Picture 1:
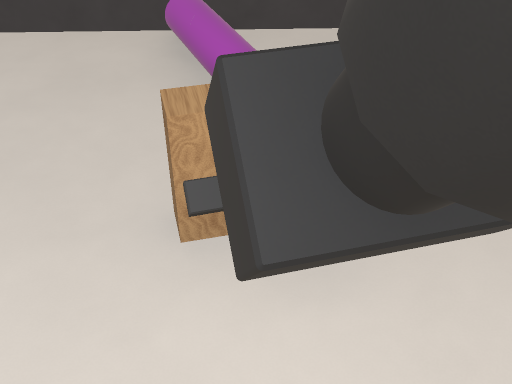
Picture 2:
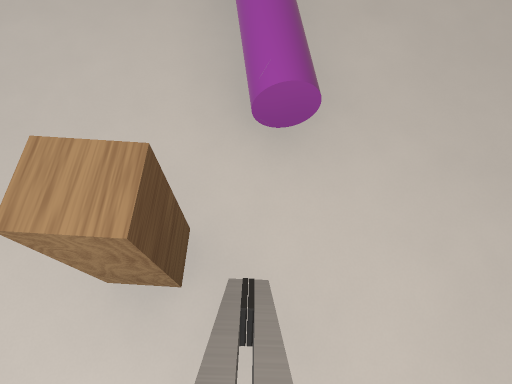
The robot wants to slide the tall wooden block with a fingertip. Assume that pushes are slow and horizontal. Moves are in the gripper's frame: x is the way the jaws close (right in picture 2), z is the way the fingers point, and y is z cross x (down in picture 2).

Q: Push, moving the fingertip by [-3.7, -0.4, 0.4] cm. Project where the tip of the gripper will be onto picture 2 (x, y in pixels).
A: [147, 276]

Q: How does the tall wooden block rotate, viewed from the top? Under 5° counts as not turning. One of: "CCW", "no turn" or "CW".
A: CW

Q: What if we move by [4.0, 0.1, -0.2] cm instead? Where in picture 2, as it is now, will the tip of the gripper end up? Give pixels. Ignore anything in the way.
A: [360, 304]
